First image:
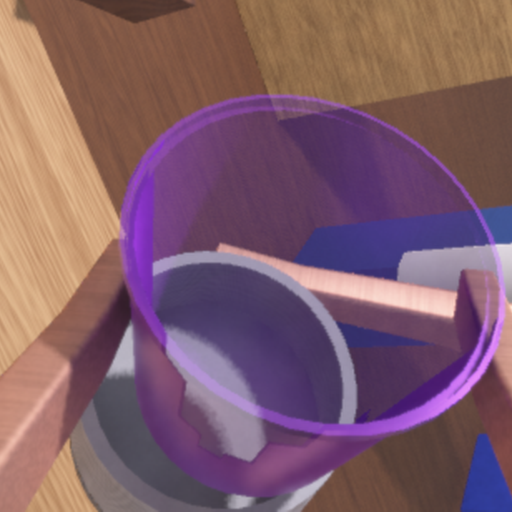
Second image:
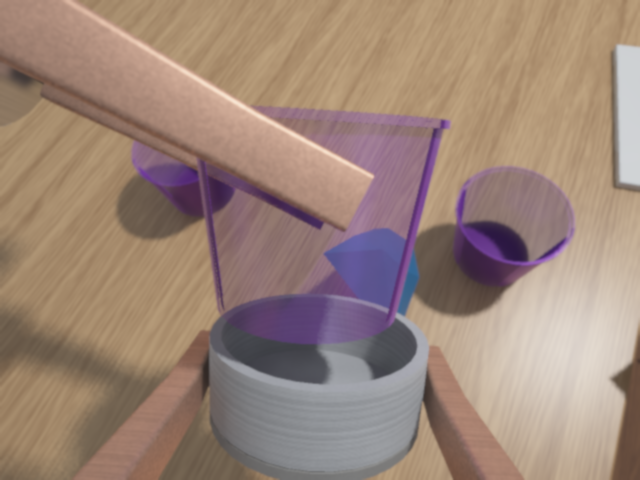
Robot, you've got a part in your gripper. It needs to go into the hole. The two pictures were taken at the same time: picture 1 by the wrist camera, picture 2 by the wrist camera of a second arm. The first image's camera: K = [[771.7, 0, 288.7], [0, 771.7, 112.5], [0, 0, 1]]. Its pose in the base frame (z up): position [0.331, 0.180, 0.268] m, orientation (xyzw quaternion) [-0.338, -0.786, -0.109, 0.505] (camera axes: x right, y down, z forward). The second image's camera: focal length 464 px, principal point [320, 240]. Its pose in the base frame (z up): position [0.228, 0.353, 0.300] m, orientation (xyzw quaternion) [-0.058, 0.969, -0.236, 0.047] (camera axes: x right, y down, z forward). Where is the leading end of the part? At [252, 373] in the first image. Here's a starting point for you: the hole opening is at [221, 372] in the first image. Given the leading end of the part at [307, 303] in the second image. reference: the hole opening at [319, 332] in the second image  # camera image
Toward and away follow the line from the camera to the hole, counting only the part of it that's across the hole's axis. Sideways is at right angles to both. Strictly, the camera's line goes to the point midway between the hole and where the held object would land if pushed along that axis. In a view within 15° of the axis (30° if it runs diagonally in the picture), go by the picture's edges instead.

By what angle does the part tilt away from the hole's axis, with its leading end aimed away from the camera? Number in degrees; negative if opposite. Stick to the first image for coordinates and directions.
0
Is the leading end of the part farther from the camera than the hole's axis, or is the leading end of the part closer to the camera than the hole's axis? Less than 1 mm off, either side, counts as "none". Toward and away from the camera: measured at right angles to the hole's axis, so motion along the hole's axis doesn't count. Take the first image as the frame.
closer
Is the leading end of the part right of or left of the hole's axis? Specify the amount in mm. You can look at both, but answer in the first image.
6.5 mm right
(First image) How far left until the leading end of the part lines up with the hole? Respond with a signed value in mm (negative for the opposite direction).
6.5
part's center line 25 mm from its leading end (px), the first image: [279, 318]
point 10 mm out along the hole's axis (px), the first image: [230, 352]
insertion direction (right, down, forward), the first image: [-0.25, 0.67, 0.69]
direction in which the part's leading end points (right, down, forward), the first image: [-0.25, 0.67, 0.69]
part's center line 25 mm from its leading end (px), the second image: [311, 220]
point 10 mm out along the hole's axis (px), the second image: [321, 302]
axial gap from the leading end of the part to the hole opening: 11.5 mm
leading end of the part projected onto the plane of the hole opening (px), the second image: [305, 339]
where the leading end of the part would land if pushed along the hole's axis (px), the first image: [241, 395]
